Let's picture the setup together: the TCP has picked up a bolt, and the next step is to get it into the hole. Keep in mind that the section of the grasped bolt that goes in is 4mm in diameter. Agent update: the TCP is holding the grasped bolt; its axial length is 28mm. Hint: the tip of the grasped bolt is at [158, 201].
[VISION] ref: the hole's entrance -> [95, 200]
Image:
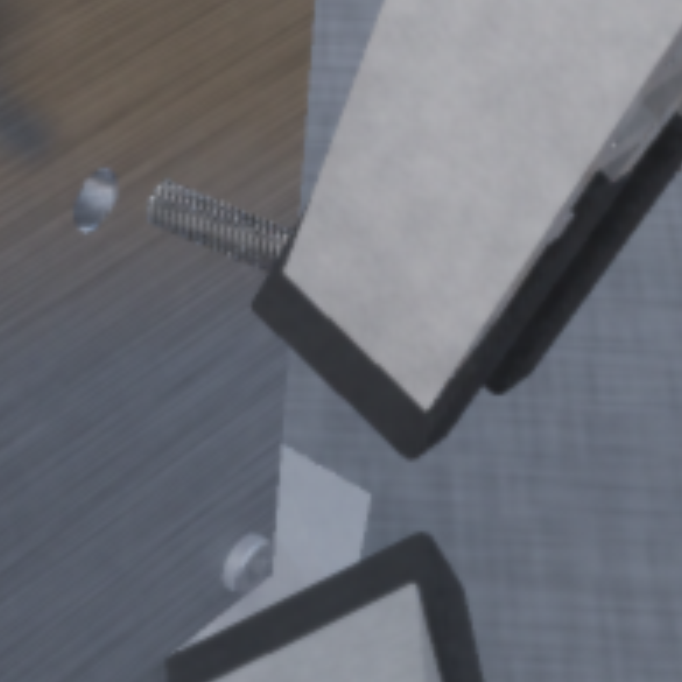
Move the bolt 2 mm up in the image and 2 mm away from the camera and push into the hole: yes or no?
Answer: No. That move goes the wrong way. Swing the bolt's rear end 3 degrees down in the image and 8 degrees toward the camera, pivoting on its tip. Shift the bolt 2 mm down in the image and 2 mm away from the camera. Then guide it straight in.
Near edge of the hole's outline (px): [80, 192]
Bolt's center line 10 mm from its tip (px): [263, 245]
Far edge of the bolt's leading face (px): [166, 205]
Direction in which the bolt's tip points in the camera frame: [-0.84, -0.42, 0.35]
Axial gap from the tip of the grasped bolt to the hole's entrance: 7 mm
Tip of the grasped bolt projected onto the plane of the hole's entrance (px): [97, 171]
